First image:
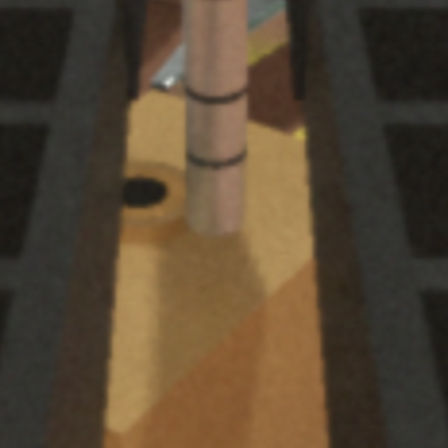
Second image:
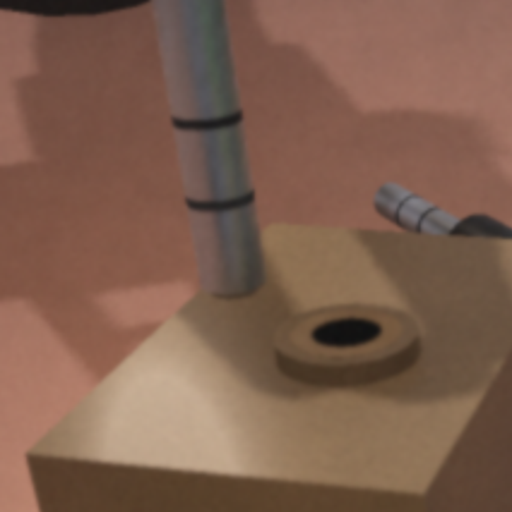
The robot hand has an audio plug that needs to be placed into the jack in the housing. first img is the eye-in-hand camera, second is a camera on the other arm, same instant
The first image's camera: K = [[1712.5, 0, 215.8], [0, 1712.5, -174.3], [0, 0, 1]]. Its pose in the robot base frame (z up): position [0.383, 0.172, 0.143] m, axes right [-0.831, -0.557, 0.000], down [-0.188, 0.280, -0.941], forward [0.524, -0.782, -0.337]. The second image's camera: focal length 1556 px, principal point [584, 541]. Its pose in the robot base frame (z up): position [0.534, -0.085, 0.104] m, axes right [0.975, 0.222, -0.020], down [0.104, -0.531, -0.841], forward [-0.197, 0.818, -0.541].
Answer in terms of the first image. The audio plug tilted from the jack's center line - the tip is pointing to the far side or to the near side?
Far side
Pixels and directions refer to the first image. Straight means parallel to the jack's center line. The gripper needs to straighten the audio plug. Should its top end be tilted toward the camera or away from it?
away
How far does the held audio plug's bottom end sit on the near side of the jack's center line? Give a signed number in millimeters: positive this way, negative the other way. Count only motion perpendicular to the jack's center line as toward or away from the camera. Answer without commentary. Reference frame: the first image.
9.7
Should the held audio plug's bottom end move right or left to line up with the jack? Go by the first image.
Left
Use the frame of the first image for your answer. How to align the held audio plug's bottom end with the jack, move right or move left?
Left
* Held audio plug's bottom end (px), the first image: [215, 225]
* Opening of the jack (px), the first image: [138, 192]
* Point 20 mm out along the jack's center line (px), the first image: [136, 29]
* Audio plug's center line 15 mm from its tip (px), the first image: [215, 101]
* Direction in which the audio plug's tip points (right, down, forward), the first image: [0.00, 0.93, 0.38]
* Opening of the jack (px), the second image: [346, 332]
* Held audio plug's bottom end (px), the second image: [235, 291]
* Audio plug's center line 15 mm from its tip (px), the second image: [210, 137]
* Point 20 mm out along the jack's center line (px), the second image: [323, 123]
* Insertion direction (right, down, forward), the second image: [0.02, 0.84, 0.54]
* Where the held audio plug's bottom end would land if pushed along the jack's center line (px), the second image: [238, 309]
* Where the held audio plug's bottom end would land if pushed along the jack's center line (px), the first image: [215, 240]
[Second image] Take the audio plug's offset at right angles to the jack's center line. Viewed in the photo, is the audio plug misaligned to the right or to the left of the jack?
Left
